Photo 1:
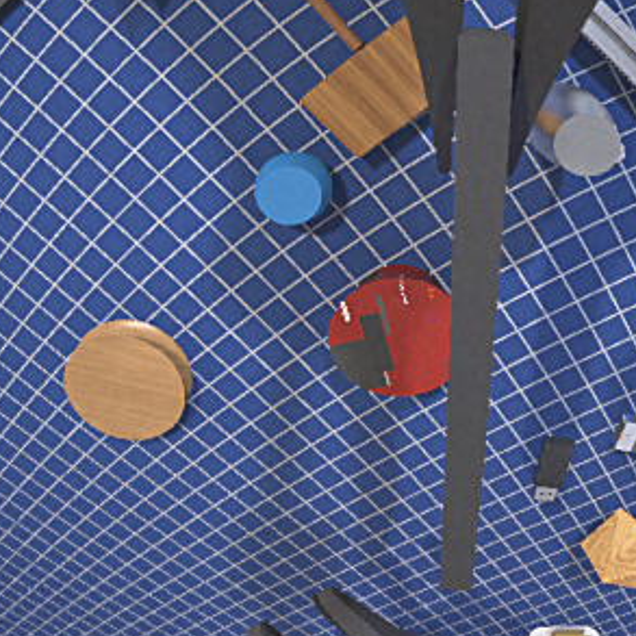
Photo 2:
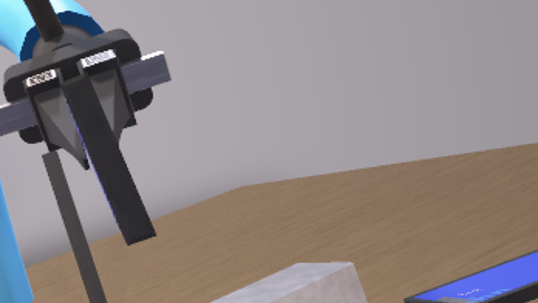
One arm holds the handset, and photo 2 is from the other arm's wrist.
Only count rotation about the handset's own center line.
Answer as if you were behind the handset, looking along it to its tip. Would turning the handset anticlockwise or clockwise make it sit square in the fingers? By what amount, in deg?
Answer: 4.1° anticlockwise
